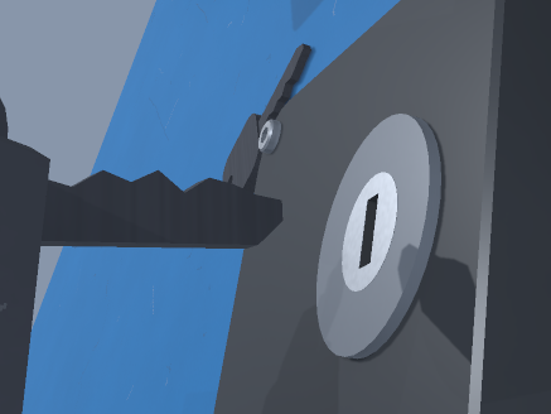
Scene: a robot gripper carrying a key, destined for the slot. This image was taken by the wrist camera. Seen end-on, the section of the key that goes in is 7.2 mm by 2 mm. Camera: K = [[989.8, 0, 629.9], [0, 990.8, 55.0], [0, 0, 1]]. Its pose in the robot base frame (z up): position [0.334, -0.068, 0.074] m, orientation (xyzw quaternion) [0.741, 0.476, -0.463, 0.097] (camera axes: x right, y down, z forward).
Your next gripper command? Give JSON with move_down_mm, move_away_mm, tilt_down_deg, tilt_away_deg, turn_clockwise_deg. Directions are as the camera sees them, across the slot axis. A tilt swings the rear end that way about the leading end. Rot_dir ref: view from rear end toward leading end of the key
{"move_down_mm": -0.2, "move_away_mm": 0.8, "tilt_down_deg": -8, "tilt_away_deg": 19, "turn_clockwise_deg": -2}
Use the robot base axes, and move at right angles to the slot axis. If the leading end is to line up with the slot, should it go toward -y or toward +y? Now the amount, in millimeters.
-y, 0.6 mm
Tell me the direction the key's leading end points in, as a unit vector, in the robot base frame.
[-0.28, -0.21, -0.94]
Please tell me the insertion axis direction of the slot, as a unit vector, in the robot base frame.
[0.00, 0.00, -1.00]
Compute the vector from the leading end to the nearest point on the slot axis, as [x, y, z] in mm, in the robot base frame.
[-0.5, -0.6, 0.0]
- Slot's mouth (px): [369, 230]
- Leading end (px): [276, 212]
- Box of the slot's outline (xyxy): [359, 193, 379, 269]
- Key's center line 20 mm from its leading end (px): [79, 203]
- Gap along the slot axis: 10.7 mm
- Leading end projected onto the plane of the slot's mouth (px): [371, 233]
